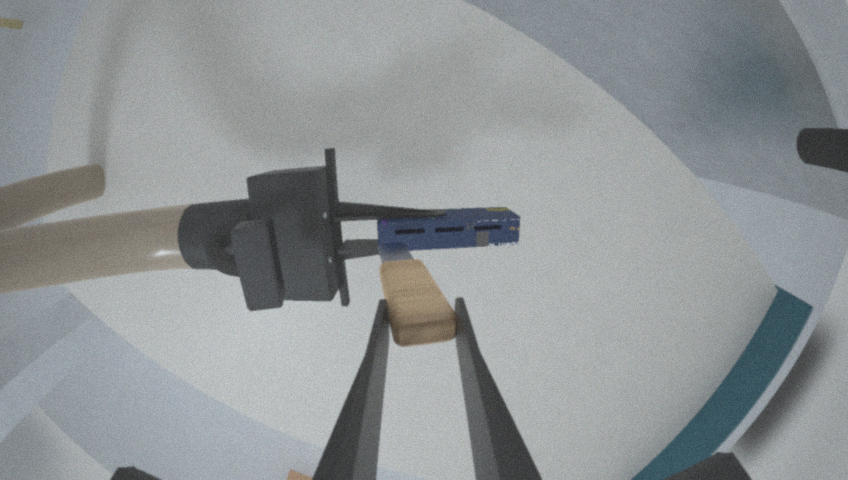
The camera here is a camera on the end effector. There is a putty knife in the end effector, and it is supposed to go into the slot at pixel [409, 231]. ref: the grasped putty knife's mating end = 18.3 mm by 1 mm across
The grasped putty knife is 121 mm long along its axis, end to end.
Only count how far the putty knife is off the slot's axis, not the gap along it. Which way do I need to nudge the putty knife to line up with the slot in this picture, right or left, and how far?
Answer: Right, 13.6 mm

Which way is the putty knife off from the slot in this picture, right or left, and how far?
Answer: Left, 13.6 mm

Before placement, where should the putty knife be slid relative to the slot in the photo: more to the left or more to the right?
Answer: It should be slid more to the right.

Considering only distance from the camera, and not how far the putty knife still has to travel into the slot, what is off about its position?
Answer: It is too far from the camera

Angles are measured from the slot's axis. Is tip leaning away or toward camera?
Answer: away

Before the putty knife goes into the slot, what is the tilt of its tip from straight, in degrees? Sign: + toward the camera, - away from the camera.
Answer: -3.5°

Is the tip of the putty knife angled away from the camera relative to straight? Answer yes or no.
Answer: yes

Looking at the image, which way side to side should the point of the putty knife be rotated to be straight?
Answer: Right

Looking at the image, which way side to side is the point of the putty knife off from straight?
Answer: Left

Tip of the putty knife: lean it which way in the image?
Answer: Right
